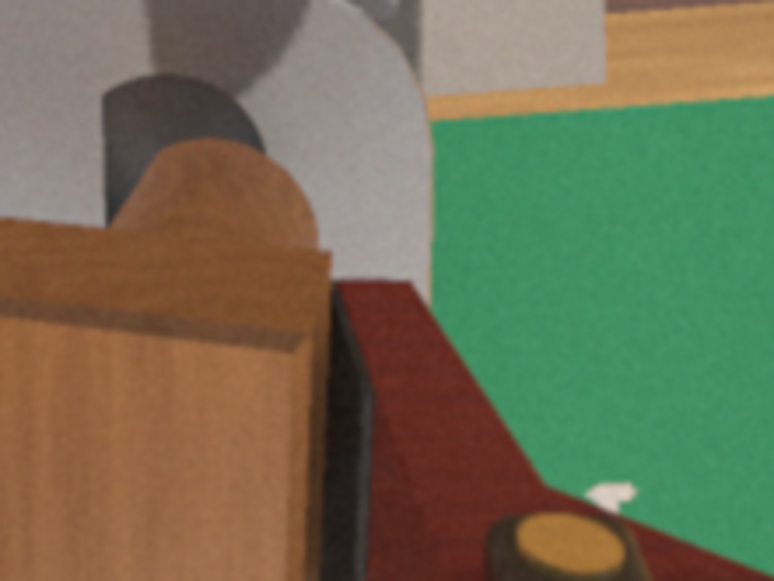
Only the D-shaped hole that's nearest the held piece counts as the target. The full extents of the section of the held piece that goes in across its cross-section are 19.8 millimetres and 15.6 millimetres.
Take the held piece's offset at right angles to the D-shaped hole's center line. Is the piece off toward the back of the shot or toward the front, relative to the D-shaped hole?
Toward the back

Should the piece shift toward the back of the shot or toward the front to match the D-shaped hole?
Toward the front

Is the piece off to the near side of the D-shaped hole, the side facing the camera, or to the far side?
far

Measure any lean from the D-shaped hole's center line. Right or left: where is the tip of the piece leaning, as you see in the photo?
right

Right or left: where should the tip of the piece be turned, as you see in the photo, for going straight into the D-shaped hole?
left

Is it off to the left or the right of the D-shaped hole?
right

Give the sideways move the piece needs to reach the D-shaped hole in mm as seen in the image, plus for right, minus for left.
-4 mm
